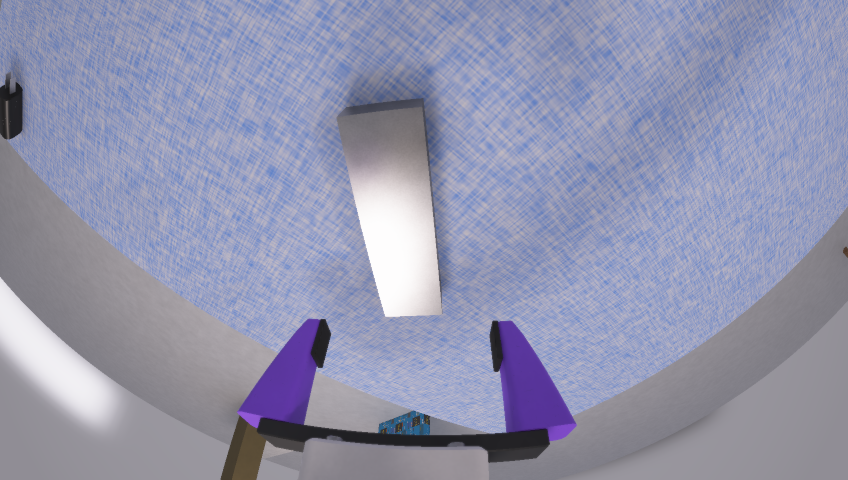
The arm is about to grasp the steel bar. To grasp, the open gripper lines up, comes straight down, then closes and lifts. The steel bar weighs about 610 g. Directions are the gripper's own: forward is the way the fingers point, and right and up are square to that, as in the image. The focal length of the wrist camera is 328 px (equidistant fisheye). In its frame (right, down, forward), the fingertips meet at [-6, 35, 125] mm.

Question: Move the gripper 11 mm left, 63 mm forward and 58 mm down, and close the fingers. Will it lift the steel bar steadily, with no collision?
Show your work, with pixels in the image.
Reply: Open fingertips: [355, 304] and [453, 304]
Their height above the table: 8 mm
Way in: clear.
The fingers overlap it by 8 mm from their tips.
Width at the pads: 36 mm
Once gripped, the pads press on it head-on.
Weight: about 610 g
Center of mass: [400, 225], 62 mm horizontally from the middle of where it's gripped
That's more twist than the pads can resist.
Answer: No

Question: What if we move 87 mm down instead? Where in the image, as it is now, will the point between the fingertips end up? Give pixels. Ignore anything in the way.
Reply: [418, 412]
